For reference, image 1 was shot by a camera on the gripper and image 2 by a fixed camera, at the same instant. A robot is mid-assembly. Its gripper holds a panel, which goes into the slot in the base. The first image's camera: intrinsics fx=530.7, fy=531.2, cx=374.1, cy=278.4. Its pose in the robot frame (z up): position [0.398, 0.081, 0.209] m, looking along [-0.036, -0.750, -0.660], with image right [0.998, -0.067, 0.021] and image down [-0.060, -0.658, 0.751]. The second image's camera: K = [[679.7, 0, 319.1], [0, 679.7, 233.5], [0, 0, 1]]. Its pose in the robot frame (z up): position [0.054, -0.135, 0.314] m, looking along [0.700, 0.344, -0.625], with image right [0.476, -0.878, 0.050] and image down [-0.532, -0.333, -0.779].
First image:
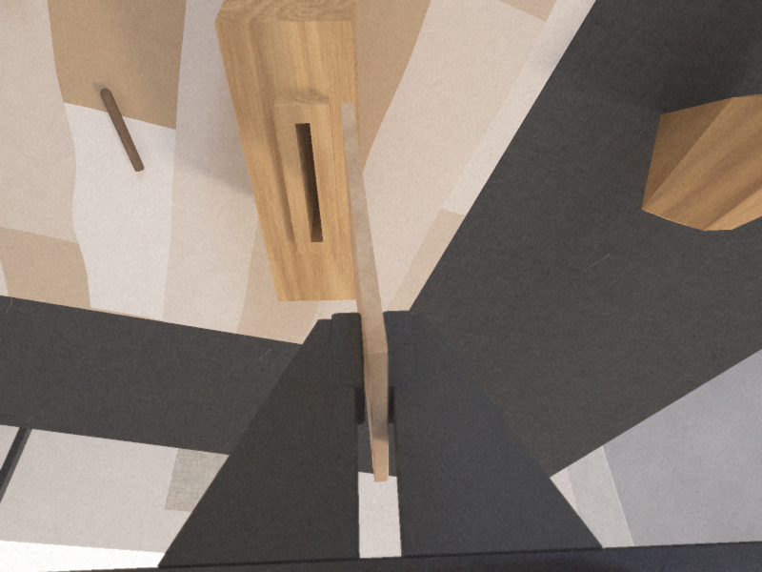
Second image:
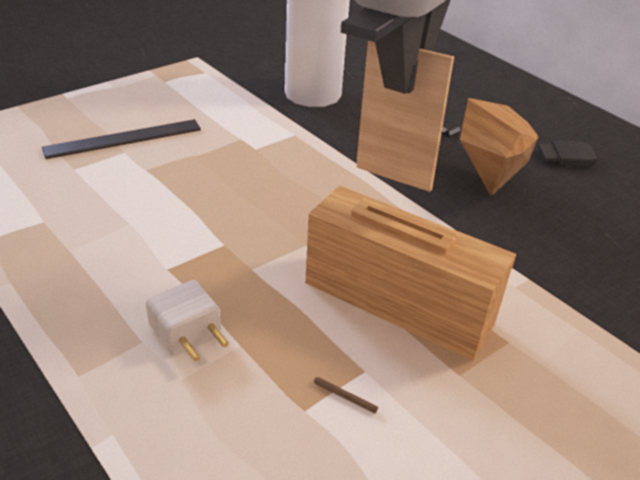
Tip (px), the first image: (351, 179)
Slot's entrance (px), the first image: (310, 188)
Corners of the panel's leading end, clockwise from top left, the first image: (340, 102), (352, 101), (360, 241), (350, 242)
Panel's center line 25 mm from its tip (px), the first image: (357, 234)
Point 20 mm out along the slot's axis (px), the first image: (306, 228)
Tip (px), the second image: (393, 178)
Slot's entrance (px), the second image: (403, 222)
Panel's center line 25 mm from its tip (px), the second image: (397, 141)
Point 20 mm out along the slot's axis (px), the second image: (407, 195)
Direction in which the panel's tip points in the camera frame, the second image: [-0.05, 0.83, 0.55]
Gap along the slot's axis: 17.0 mm
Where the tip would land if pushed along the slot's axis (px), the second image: (390, 200)
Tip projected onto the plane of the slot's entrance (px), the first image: (351, 146)

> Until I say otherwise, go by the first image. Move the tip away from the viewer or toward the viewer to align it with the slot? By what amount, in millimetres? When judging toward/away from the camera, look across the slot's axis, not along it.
18.5 mm away

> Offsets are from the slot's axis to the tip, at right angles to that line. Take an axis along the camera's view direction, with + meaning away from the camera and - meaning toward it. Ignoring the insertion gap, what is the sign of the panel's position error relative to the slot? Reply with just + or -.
-

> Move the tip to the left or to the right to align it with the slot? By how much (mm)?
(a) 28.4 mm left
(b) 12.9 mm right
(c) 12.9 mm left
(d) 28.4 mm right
c

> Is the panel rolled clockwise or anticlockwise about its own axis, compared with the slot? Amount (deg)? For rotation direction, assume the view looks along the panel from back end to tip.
0.6 degrees anticlockwise

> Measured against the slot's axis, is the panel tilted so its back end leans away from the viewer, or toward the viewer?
Toward

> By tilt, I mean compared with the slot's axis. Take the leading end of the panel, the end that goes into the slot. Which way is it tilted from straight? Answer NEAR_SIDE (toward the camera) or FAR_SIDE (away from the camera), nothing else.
FAR_SIDE

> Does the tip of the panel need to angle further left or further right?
Further right

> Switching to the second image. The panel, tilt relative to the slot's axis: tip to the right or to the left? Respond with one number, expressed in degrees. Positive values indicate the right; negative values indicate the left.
0.7
